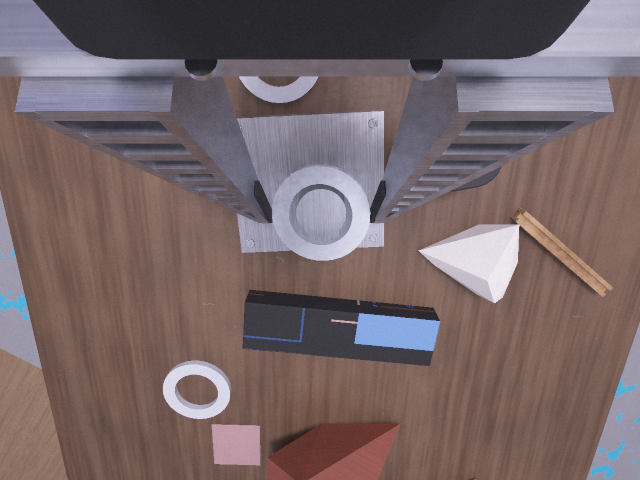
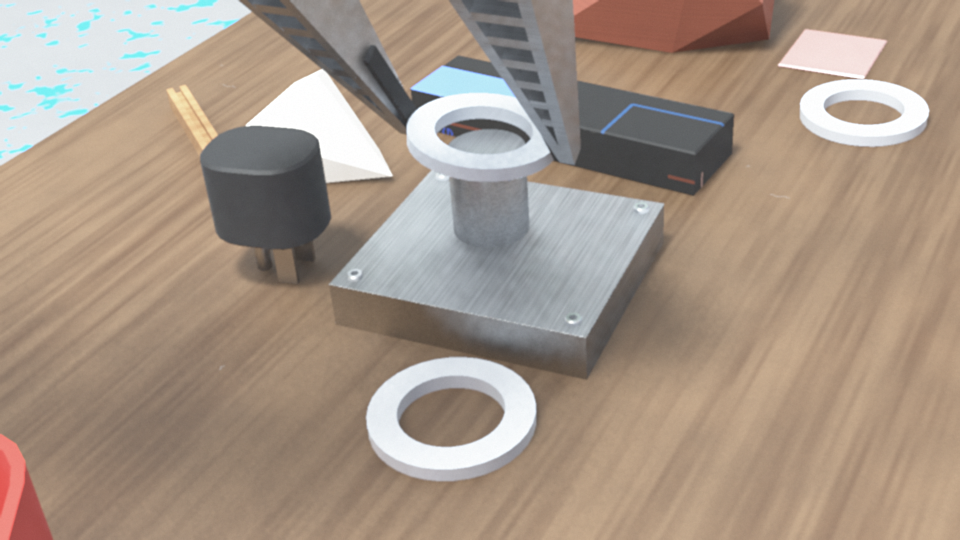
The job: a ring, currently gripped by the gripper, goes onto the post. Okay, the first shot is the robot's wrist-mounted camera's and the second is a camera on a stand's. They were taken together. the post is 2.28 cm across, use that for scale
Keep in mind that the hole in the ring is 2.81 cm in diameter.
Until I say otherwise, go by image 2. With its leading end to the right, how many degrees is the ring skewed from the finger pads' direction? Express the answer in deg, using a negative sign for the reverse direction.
-6
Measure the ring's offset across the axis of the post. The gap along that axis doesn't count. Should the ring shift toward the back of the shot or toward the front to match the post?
Toward the back
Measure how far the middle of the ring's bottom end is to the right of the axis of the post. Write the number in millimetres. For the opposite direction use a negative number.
-0.7
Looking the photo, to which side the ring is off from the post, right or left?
Left
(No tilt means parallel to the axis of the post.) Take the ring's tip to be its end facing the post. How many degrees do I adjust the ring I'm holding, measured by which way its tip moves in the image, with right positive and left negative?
6°
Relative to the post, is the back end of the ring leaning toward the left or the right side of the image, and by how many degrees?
Toward the right side, 6 degrees
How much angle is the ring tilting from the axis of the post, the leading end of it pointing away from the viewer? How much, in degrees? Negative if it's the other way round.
2
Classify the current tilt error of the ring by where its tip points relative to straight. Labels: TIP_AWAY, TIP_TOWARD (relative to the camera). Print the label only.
TIP_AWAY
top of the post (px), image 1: (321, 213)
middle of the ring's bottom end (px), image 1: (321, 212)
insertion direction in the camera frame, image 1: [0.00, -0.33, 0.94]
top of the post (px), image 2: (485, 148)
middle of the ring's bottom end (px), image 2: (483, 142)
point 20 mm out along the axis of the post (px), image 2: (481, 84)
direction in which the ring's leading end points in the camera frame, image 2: [-0.04, 0.81, 0.58]
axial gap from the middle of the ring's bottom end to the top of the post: 2.4 mm
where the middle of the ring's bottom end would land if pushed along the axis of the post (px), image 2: (483, 149)
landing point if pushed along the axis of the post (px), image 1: (321, 210)
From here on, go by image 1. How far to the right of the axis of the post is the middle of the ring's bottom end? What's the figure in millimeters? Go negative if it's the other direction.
0.1
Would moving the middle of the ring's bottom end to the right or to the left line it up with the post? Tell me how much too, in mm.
0.1 mm left
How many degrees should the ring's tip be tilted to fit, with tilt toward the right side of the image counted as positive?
-6°
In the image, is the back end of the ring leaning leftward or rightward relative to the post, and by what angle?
Leftward, 6°
